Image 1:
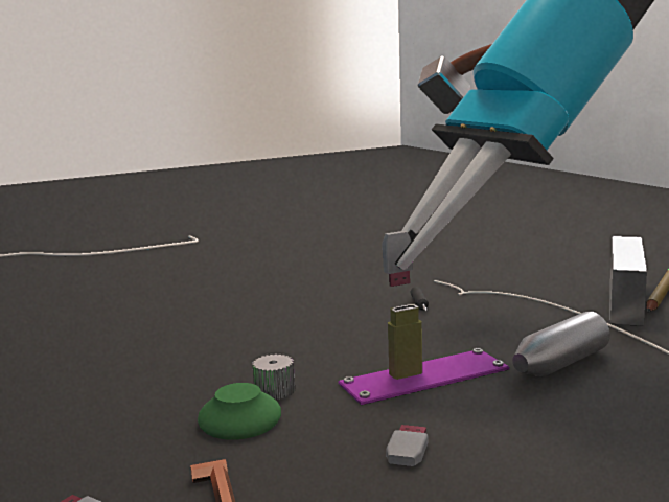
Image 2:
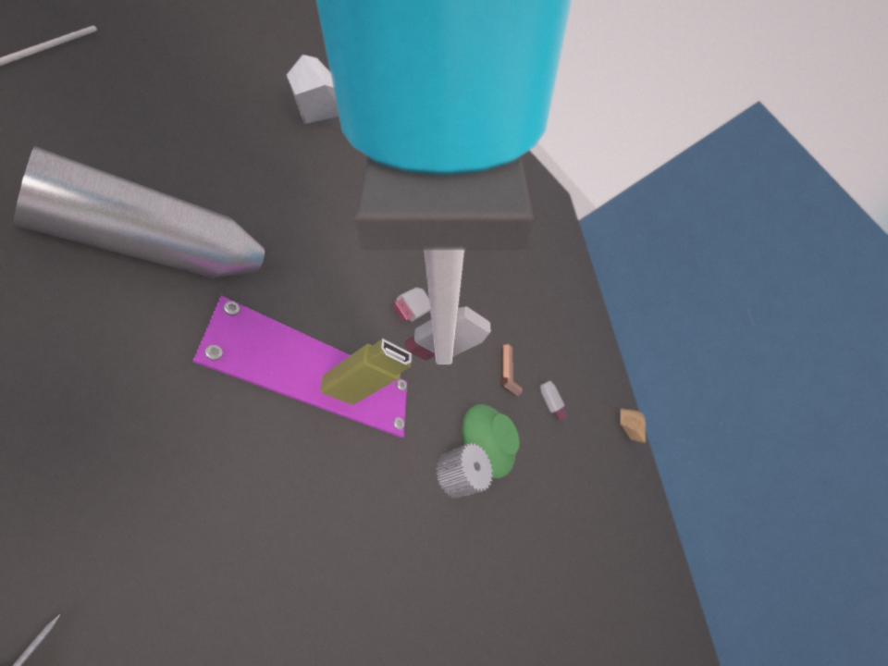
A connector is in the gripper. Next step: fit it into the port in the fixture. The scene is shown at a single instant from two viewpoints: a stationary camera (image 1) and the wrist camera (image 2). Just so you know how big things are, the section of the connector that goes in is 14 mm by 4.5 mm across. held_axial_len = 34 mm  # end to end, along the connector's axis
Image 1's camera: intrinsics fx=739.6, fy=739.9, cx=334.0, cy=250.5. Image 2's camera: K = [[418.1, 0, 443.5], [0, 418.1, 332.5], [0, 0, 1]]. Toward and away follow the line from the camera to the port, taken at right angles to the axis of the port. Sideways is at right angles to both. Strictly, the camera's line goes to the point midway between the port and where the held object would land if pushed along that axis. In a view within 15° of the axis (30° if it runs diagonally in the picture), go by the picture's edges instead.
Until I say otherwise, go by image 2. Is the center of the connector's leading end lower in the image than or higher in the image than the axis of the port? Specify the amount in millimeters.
Lower, 4.3 mm
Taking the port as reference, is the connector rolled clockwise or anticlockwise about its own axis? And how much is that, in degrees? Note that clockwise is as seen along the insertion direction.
0°
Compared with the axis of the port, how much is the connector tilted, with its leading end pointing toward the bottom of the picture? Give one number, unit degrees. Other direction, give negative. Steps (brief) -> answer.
Leading end at (416, 352)
30 mm back along its center line: (469, 324)
If it were straight, that would be at (469, 319)
The difference has a component of 3.8 px toward the bottom of the picture
At about 2.65 px/mm, that's 3.8 / 2.65 = 1.4 mm
Its tail end leans asin(1.4 / 30) = 3° that way, so its leading end points toward the top of the picture
Answer: -3
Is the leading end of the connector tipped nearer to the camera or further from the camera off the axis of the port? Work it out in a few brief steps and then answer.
Leading end at (416, 352)
30 mm back along its center line: (469, 324)
If it were straight, that would be at (469, 319)
The difference has a component of 2.1 px nearer to the camera
At about 1.37 px/mm, that's 2.1 / 1.37 = 1.5 mm
Its tail end leans asin(1.5 / 30) = 3° that way, so its leading end points further from the camera
Answer: Further
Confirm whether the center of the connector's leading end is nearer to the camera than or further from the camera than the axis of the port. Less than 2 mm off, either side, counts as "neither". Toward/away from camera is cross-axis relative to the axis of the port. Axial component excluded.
Nearer
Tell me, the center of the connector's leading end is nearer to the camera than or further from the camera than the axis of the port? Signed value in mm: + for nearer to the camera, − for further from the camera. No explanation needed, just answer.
+4.6
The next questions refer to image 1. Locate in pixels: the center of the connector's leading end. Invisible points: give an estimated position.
(399, 284)
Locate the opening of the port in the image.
(404, 307)
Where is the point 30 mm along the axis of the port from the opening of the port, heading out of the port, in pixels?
(403, 263)
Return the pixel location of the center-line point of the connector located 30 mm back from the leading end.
(396, 239)
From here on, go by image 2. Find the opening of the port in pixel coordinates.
(396, 353)
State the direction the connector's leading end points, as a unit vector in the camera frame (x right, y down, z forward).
[-0.70, 0.37, 0.61]
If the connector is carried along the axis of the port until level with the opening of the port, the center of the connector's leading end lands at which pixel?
(395, 365)
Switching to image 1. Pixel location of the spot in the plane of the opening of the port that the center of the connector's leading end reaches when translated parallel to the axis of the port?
(399, 305)
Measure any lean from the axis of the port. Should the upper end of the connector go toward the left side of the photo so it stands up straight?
No
